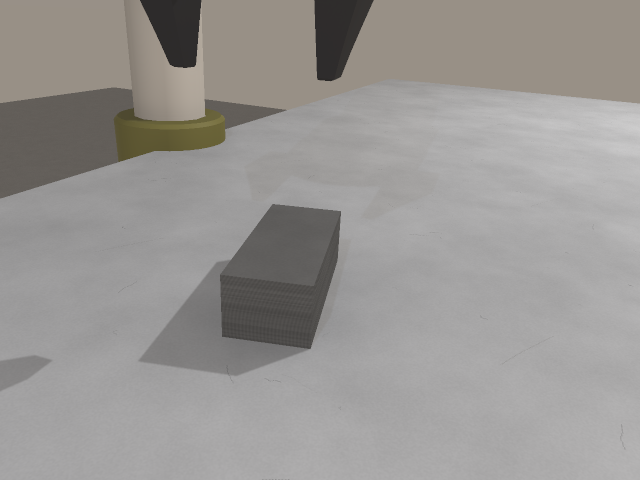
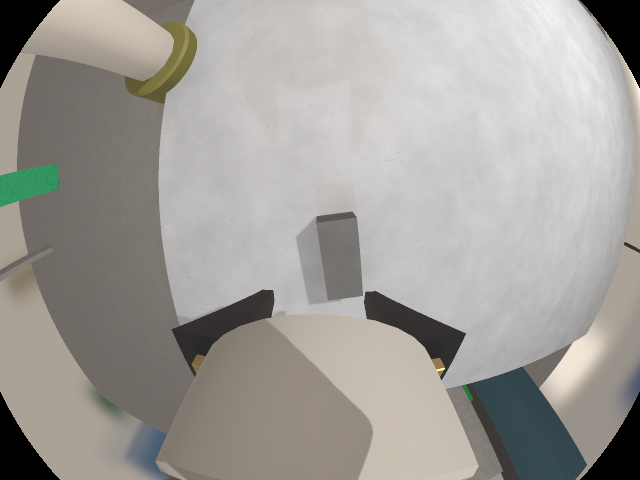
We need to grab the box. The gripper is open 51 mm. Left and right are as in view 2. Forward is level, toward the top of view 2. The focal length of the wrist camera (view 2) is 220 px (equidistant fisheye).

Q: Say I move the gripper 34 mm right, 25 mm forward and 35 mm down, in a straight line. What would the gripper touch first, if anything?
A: Nothing
